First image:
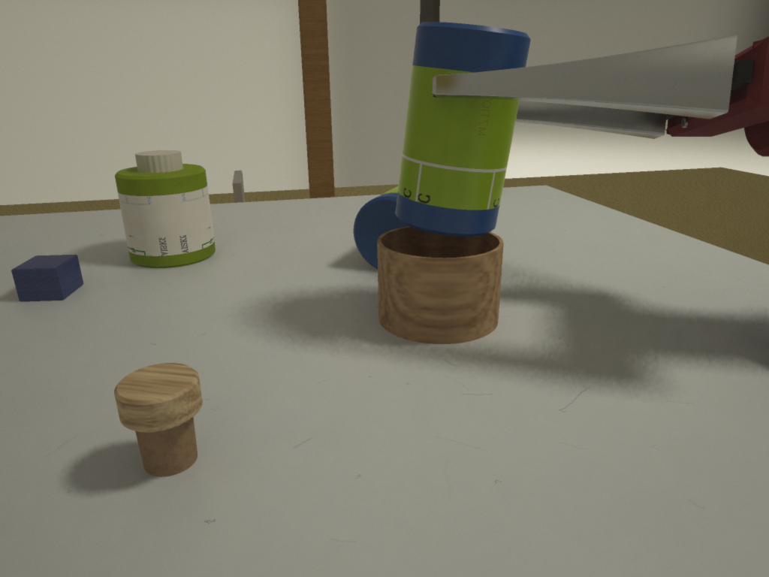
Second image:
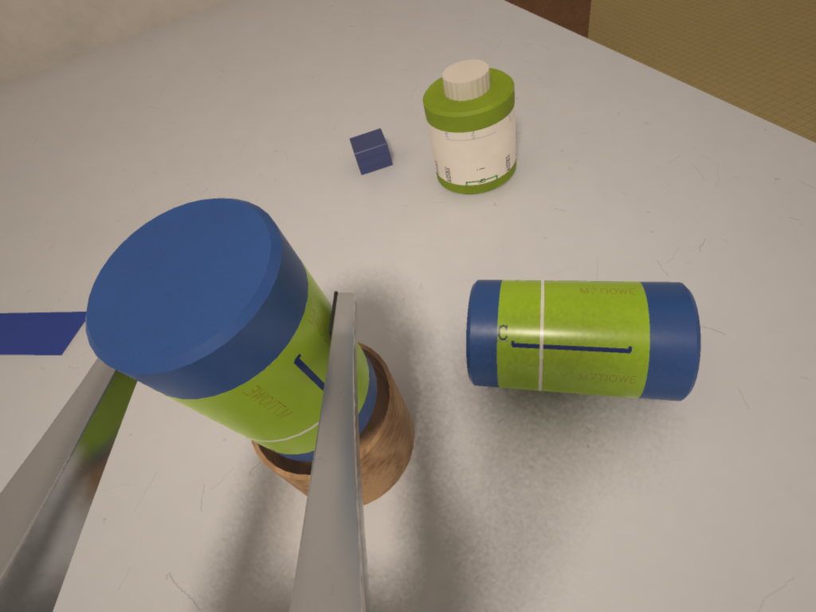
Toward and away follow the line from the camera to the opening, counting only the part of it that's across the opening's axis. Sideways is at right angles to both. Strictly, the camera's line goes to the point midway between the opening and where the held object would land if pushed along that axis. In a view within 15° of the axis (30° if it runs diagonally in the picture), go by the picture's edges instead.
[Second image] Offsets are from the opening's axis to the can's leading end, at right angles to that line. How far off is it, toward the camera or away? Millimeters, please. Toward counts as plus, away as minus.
+3.2 mm

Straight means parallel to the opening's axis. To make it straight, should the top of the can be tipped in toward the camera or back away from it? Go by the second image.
It should be tipped 5 degrees back away from the camera.

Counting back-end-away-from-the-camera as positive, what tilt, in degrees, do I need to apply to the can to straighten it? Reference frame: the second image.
5 degrees

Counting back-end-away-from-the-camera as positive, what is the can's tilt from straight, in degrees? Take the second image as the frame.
-5 degrees

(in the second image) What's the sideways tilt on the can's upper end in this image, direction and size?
Left, 4°
